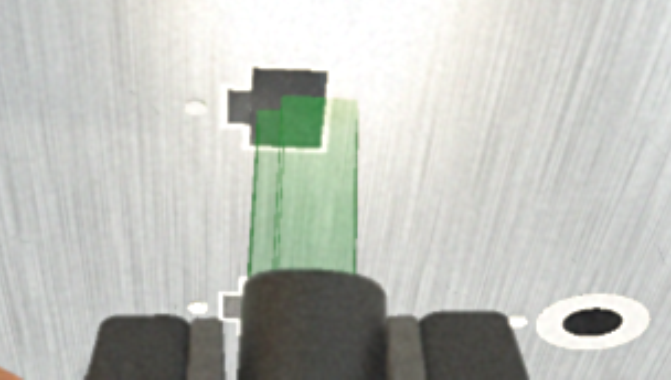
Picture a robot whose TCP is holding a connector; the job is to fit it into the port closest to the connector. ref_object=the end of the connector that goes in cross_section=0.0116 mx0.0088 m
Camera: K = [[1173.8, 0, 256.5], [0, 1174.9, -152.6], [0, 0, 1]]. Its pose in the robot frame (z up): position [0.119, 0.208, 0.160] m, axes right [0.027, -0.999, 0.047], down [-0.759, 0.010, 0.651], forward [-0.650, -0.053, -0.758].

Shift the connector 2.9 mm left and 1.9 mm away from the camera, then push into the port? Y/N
No. Tilt the connector's rear end 2.1° right and 15.3° towards the camera, pivoting on its tip. Turn it 3.3° clockwise, as seen from its rear end. Then make that move, and guide it straight in.

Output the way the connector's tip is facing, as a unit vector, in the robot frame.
[0.27, -0.10, -0.96]

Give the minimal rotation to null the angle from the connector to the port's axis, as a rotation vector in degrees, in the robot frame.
[1, 15, -1]

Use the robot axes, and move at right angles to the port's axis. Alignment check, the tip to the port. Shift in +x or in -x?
-x
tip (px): [319, 120]
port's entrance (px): [287, 109]
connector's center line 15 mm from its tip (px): [314, 295]
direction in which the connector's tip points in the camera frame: [0.06, -0.83, 0.56]
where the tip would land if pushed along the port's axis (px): [319, 96]
